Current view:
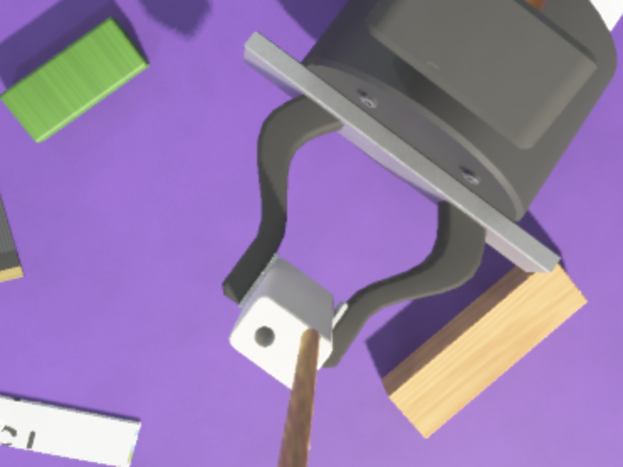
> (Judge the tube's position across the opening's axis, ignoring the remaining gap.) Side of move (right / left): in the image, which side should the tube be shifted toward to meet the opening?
Left
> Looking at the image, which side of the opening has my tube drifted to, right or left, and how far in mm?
Right, 10.6 mm
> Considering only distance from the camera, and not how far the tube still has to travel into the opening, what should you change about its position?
Move it farther from the camera
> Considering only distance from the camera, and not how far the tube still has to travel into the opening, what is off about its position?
It is too close to the camera
